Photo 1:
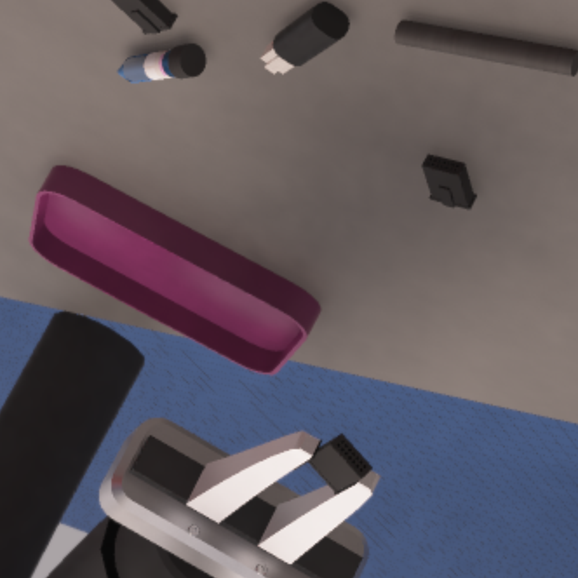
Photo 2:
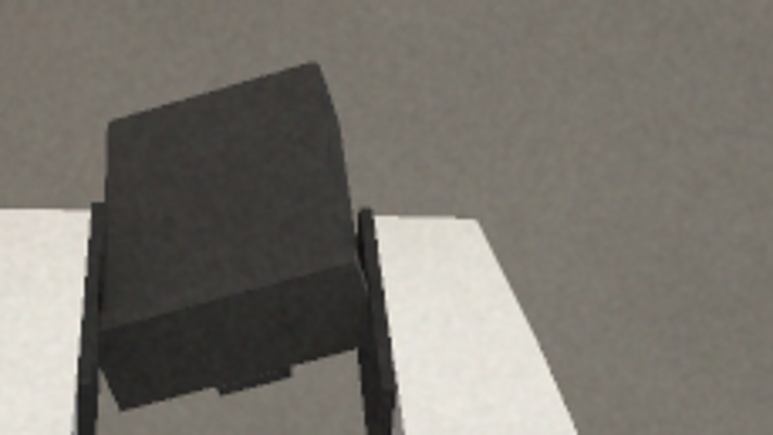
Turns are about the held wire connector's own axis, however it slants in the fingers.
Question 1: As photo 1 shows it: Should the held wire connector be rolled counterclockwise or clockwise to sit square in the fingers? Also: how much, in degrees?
Counterclockwise, 20 degrees

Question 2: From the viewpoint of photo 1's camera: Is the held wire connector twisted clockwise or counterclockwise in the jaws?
Clockwise

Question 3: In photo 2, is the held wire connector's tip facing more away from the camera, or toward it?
Away

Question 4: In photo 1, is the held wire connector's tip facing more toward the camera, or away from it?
Toward

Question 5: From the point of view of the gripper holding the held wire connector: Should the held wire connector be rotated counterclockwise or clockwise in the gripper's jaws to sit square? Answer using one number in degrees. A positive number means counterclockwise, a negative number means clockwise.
-20
